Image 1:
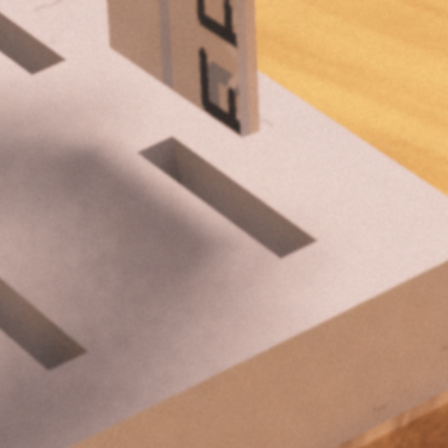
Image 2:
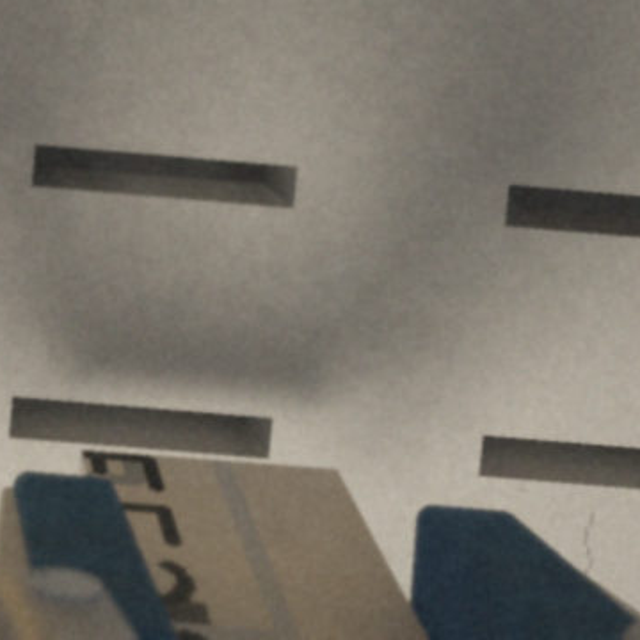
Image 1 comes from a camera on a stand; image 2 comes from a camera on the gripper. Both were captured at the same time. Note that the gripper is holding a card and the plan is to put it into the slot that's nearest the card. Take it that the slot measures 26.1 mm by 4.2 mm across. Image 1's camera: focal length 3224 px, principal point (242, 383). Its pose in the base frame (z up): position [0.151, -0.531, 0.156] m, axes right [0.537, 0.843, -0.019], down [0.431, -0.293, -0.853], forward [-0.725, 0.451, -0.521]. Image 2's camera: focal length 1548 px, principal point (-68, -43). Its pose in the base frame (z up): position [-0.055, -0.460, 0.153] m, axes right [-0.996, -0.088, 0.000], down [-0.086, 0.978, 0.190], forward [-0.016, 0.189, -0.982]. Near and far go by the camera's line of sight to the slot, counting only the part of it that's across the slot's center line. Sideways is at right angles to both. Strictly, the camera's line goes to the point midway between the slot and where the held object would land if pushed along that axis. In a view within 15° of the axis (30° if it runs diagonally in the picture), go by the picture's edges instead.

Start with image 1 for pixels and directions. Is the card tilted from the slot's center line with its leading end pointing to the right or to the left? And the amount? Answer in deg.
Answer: Left, 6 deg

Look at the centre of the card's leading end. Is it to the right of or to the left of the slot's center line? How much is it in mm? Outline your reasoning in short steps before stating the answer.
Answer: Leading end at (182, 90), slot at (224, 195)
Gap along the axis ≈ 9.8 mm
Pushed straight in, it lands at (198, 176)
Its miss has a component of 23.0 px to the left
Scale that way ≈ 10.34 px/mm
Offset = 23.0 / 10.34 = 2.2 mm
So: Left, 2.2 mm

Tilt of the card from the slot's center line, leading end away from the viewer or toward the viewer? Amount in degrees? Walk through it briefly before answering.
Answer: If it were straight, the card would be seen about 60° from end-on
It's seen about 64° from end-on
Its back end leans 64 - 60 = 4° away from the viewer, so its leading end points toward the viewer
So: Toward, 4 deg

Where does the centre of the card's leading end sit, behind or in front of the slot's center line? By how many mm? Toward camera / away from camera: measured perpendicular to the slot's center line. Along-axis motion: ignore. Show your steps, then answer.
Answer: Image 1: leading end at (182, 90), slot at (224, 195)
Image 2: leading end at (207, 468), slot at (140, 427)
Let g be the gap along the axis, d the offset away from image 1's camera, and s the offset to the right in image 1
s ≈ -2.2 mm
In image 1 it looks 10.6 mm out along the axis: 0.85 g + 0.53 d = 10.6
In image 2 it looks 4.3 mm across the axis (right is positive): 0.57 d - 0.82 s = 4.3
Solving: g = 9.7 mm, d = 4.4 mm
So: Behind, 4.4 mm

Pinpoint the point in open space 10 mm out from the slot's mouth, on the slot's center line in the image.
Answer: (209, 106)

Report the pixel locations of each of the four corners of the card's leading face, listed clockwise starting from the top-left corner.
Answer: (109, 49), (128, 43), (260, 133), (241, 139)

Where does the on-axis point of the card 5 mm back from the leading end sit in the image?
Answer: (180, 42)

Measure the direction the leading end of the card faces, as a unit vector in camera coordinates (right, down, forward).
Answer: [0.04, 0.85, 0.52]

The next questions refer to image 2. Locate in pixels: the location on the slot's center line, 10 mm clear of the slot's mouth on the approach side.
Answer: (156, 465)

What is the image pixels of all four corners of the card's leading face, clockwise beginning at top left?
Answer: (81, 448), (336, 468), (333, 488), (78, 469)

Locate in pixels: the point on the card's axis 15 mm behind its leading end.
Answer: (240, 558)

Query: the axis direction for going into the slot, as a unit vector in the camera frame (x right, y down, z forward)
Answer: [-0.01, -0.05, 1.00]

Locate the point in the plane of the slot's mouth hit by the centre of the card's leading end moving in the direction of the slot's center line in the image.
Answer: (188, 431)

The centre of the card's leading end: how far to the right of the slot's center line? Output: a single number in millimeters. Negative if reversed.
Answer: 4.2

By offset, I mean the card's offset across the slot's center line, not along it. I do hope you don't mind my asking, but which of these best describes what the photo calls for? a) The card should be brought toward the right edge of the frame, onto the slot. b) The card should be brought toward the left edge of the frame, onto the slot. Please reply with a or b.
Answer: b

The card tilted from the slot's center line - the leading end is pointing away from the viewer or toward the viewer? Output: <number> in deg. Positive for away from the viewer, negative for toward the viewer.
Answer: -7

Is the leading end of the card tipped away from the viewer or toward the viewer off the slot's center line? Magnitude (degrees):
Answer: Toward, 7 deg
